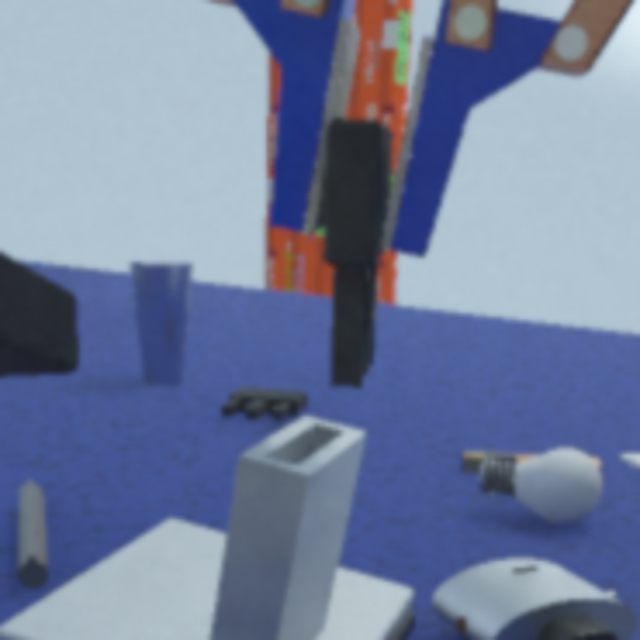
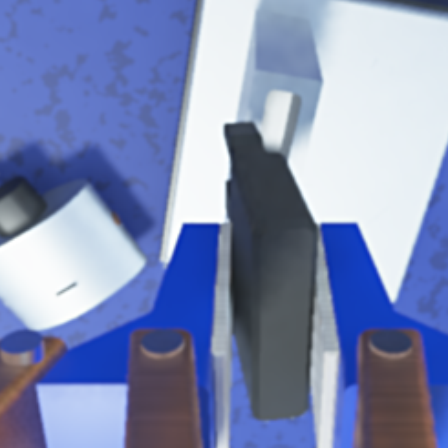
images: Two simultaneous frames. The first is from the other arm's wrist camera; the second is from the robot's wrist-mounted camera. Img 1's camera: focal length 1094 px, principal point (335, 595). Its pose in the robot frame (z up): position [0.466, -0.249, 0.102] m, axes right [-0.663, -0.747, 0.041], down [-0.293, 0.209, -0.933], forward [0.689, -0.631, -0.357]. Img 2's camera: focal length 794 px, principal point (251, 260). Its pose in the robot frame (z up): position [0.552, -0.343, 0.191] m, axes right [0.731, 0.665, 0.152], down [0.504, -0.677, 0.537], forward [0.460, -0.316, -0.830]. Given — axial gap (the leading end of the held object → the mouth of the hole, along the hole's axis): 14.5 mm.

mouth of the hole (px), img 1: (307, 443)
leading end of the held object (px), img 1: (353, 373)
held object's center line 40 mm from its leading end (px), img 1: (362, 125)
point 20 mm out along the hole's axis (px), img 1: (328, 334)
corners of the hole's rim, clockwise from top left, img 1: (263, 456), (315, 423), (346, 431), (298, 466)
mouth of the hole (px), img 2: (270, 166)
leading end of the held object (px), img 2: (239, 191)
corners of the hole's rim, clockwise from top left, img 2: (268, 89), (303, 95), (271, 236), (240, 231)
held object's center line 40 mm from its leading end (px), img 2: (283, 330)
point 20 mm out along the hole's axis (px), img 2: (272, 216)
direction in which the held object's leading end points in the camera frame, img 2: [-0.16, -0.53, 0.84]
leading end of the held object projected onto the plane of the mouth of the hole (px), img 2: (240, 157)
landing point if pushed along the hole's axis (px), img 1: (337, 452)
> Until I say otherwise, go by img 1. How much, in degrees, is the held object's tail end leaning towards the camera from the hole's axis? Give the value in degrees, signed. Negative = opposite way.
-1.6
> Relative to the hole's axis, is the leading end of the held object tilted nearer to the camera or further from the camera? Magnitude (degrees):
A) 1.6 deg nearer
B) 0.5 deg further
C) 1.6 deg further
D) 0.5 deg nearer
A
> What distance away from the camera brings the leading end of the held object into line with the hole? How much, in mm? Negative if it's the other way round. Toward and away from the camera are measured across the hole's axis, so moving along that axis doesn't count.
2.2
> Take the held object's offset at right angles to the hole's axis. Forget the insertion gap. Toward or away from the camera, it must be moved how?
Away from the camera
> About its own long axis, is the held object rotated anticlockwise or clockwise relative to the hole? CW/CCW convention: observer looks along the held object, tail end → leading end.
anticlockwise
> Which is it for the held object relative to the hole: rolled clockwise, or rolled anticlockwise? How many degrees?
anticlockwise, 10.3 deg
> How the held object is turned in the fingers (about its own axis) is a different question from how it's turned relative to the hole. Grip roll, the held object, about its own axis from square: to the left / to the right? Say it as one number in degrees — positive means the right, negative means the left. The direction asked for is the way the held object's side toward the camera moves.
-0.1
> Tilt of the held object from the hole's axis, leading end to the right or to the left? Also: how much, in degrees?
right, 9.2 deg
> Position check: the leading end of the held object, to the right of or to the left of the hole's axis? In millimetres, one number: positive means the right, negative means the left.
5.6
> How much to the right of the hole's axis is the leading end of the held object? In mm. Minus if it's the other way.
5.6
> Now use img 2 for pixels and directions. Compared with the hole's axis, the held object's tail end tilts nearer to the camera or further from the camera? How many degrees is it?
further, 1.0 deg
